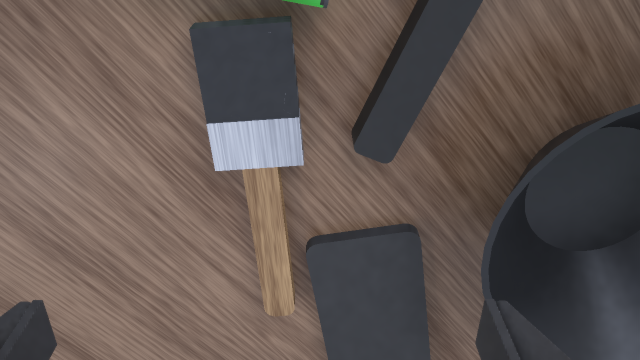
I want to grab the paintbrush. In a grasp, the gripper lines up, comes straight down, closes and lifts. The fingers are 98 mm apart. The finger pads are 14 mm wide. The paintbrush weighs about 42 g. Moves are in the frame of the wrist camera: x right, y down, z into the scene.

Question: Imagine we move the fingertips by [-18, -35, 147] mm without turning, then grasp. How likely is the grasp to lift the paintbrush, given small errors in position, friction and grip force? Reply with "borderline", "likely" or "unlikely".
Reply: borderline

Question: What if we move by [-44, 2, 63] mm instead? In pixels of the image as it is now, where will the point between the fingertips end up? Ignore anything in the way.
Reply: [157, 277]

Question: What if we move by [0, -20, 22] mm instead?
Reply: [274, 227]
